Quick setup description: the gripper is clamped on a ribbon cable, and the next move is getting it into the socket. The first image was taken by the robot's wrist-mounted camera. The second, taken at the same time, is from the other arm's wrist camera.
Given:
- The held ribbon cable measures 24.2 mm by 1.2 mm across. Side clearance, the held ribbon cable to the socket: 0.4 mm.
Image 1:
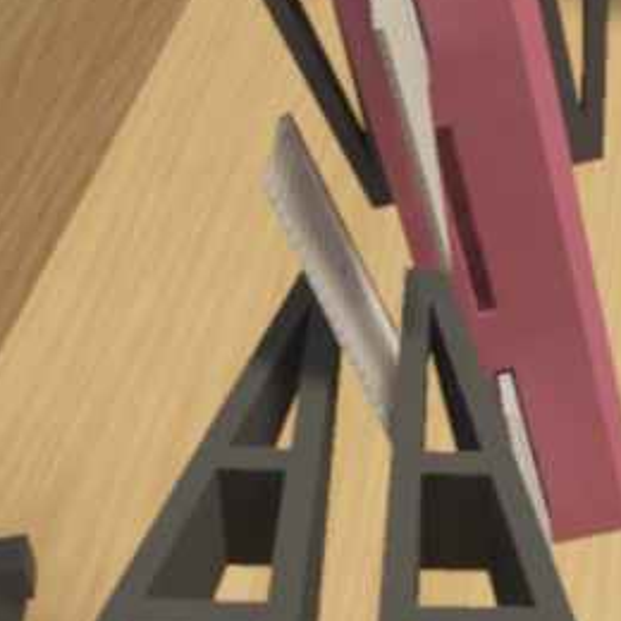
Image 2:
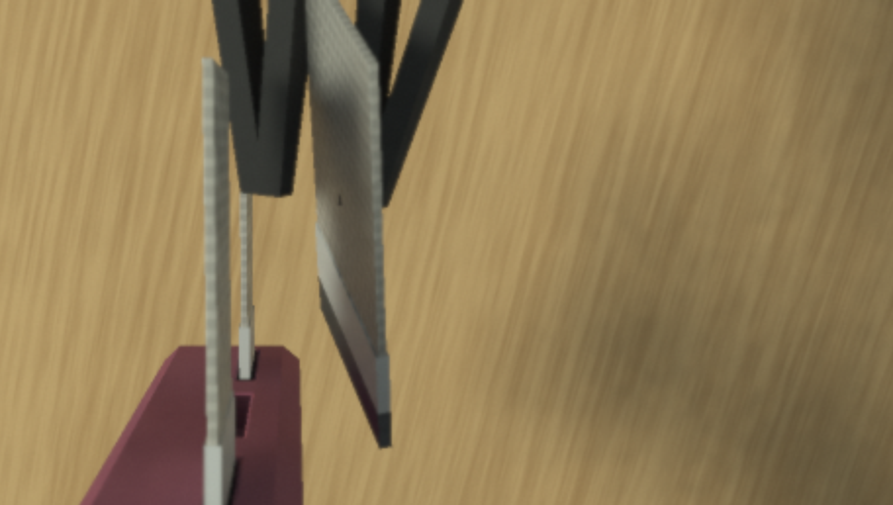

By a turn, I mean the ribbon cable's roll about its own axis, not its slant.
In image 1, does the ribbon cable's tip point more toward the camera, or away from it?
Away
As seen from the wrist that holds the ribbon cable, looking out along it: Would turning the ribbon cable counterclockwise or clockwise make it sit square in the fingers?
Clockwise
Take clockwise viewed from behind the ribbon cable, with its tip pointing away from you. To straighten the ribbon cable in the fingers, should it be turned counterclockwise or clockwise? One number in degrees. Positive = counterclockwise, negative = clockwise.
-26
